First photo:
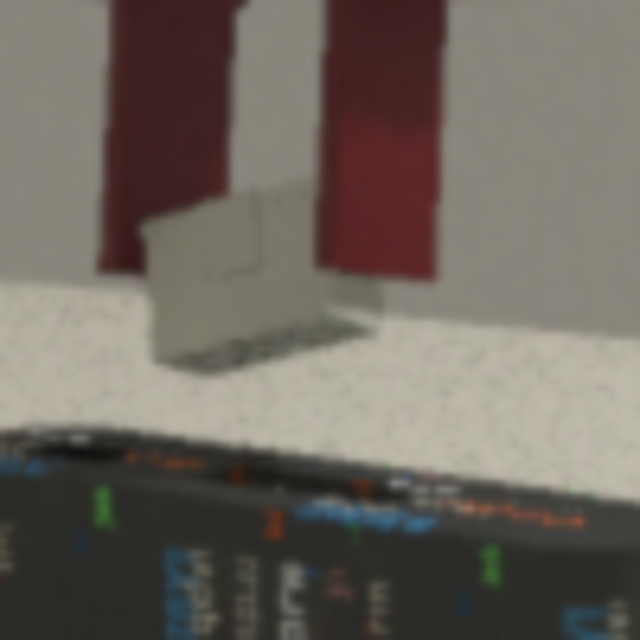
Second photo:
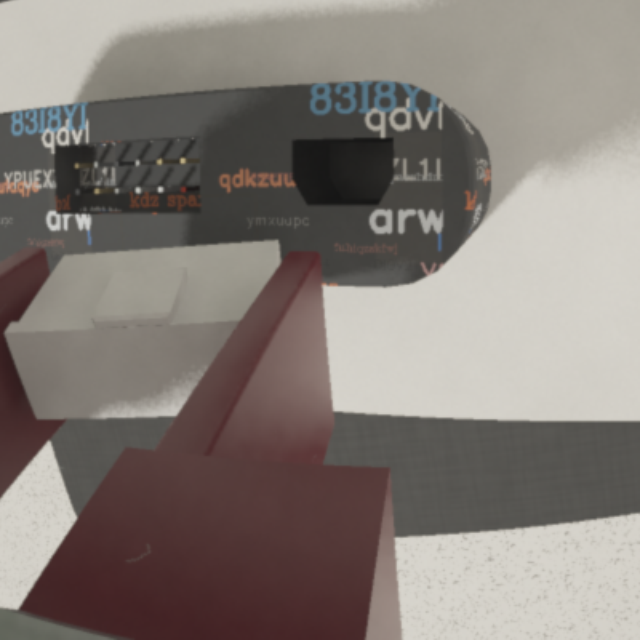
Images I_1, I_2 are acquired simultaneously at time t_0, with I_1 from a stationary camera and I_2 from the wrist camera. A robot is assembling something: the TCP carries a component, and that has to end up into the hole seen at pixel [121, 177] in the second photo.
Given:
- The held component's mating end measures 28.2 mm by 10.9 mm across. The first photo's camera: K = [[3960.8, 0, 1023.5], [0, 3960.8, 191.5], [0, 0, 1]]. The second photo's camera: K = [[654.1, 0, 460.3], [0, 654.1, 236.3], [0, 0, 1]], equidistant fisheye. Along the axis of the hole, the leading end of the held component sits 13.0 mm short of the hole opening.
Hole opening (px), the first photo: (310,485)
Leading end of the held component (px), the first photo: (267,348)
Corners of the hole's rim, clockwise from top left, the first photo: (187,479), (245,464), (434,491), (379,507)
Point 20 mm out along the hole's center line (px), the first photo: (311,322)
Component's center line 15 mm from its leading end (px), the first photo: (262,235)
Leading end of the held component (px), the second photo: (174,285)
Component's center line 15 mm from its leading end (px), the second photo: (151,353)
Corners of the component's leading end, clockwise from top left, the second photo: (64,254), (278,239), (287,315), (84,327)
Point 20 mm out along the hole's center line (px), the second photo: (34,182)
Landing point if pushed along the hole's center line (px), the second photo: (220,269)
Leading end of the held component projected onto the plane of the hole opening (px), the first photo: (267,450)
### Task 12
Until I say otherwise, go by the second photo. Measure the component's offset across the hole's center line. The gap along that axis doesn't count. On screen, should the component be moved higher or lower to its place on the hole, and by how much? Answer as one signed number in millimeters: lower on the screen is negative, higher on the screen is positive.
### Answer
+16.0 mm
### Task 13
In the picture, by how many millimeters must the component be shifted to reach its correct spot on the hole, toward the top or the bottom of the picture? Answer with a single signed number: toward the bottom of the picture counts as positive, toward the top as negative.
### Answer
-16.0 mm
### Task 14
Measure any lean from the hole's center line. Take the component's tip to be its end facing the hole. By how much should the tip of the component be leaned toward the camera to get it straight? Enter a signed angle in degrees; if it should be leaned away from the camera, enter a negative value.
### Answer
16°
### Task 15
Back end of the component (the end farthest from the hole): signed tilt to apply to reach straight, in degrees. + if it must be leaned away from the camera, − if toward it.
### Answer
16°
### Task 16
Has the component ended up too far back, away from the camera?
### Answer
No
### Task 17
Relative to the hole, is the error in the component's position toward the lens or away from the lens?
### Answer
Toward the lens
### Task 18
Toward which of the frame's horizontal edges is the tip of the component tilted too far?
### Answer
Toward the top edge
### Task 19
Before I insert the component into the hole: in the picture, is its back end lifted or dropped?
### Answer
Dropped
